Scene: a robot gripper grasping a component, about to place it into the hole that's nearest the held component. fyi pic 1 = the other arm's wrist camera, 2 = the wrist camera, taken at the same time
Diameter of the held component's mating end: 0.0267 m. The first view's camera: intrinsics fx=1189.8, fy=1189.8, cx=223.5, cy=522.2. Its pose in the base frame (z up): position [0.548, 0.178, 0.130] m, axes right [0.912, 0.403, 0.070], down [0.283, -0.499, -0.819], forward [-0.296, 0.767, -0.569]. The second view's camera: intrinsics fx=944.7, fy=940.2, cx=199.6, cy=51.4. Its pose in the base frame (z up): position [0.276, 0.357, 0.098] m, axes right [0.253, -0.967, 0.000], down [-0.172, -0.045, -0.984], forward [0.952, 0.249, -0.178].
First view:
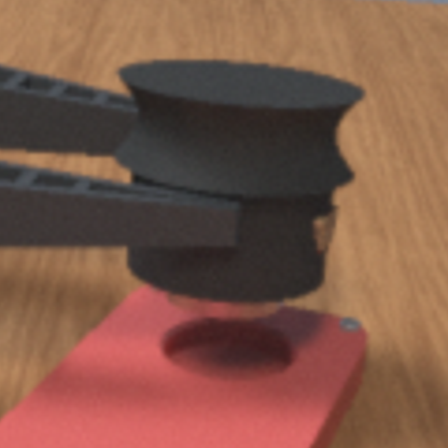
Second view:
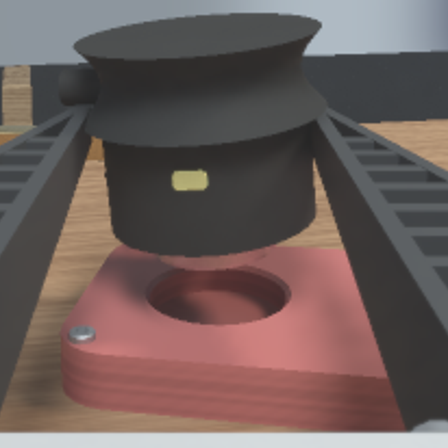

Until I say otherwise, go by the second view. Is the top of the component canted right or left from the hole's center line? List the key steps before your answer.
Tip at [216, 245]
30 mm back along its center line: [203, 106]
If it were straight, that would be at [216, 105]
The difference has a component of 12.9 px left
At about 4.94 px/mm, that's 12.9 / 4.94 = 2.6 mm
Its top leans asin(2.6 / 30) = 5° that way, so its tip points right
Final answer: left
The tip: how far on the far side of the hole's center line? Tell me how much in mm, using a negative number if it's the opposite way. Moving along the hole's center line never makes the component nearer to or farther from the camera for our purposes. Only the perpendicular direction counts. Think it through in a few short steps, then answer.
The second view: tip at [216, 245], hole at [218, 291]
The first view: tip at [223, 298], hole at [228, 347]
Let g be the gap along the axis, d the offset away from the second view's camera, and s the offset to the right in the second view
s ≈ -0.4 mm
In the second view it looks 9.5 mm out along the axis: 0.91 g + 0.42 d = 9.5
In the first view it looks -2.0 mm across the axis (right is positive): 0.99 d - 0.14 s = -2.0
Solving: g = 11.4 mm, d = -2.1 mm
Final answer: -2.1
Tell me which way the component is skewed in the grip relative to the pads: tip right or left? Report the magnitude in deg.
5 deg right
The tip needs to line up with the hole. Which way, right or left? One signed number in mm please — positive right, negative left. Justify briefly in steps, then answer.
Tip at [216, 245], hole at [218, 291]
Gap along the axis ≈ 11.4 mm
Pushed straight in, it lands at [216, 295]
Its miss has a component of 1.8 px left
Scale that way ≈ 4.73 px/mm
Offset = 1.8 / 4.73 = 0.4 mm
Final answer: 0.4
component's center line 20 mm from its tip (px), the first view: [231, 206]
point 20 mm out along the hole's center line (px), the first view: [235, 263]
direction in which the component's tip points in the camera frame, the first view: [-0.08, 0.87, 0.50]
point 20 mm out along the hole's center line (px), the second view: [218, 202]
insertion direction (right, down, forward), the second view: [0.00, 0.98, 0.18]
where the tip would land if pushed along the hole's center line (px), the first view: [220, 345]
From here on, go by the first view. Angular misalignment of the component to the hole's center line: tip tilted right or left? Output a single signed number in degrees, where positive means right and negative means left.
0
